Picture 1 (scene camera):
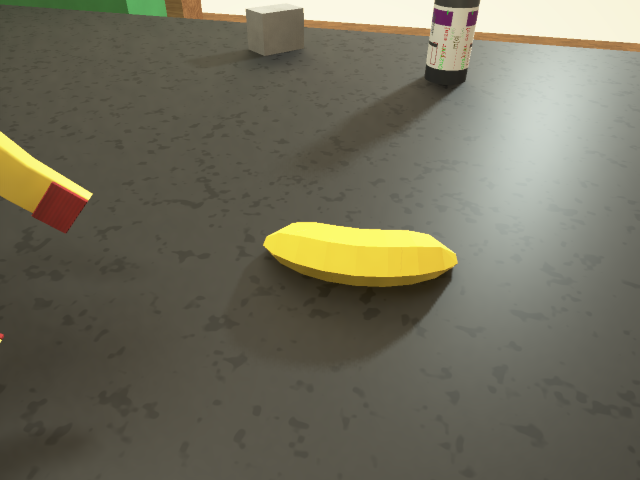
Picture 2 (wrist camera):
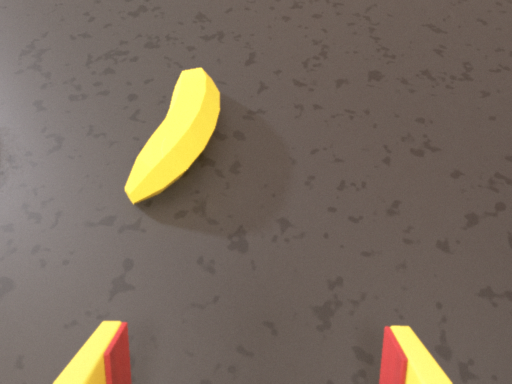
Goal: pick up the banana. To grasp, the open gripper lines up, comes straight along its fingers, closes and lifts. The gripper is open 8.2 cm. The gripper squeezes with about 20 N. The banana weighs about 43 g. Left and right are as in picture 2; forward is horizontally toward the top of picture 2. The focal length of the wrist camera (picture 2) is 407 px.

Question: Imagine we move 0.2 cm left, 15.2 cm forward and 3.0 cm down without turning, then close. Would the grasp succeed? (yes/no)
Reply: no

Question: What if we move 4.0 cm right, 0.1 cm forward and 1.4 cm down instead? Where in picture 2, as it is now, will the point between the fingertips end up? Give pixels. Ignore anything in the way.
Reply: (366, 363)

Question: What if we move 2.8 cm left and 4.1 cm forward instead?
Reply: (182, 243)

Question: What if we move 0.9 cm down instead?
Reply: (255, 362)
